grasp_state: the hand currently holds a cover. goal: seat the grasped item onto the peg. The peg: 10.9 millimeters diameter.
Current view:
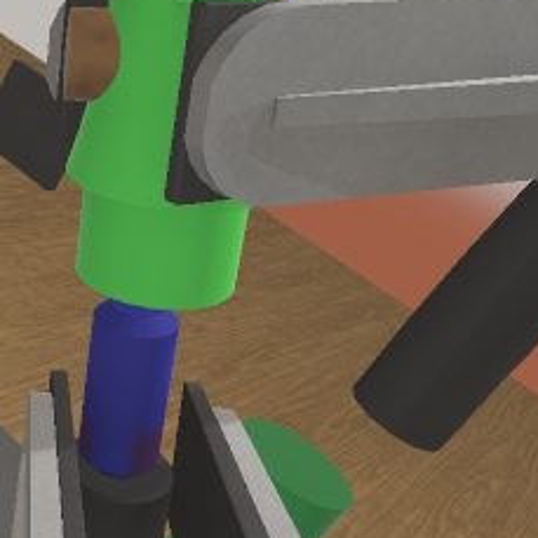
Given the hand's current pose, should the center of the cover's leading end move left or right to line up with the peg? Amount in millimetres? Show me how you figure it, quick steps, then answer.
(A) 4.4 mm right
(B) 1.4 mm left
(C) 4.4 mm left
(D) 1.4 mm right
Leading end at (153, 275), peg at (138, 303)
Gap along the axis ≈ 4.5 mm
Pushed straight on, it lands at (148, 307)
Its miss has a component of 11.1 px right
Scale that way ≈ 8.07 px/mm
Offset = 11.1 / 8.07 = 1.4 mm
So: B

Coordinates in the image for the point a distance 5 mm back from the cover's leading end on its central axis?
(158, 239)

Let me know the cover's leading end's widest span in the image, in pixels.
160

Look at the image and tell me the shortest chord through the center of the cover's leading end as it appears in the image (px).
63

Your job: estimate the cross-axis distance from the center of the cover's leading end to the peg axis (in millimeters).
1.5
